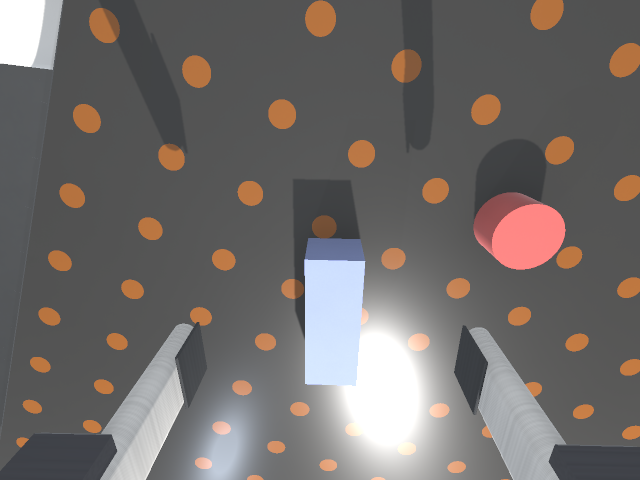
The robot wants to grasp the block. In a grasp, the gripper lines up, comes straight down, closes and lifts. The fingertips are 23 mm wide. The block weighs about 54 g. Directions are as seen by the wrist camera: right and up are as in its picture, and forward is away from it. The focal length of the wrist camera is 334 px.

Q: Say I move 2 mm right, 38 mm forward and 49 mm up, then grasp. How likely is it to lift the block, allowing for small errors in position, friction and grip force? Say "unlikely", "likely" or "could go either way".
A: could go either way
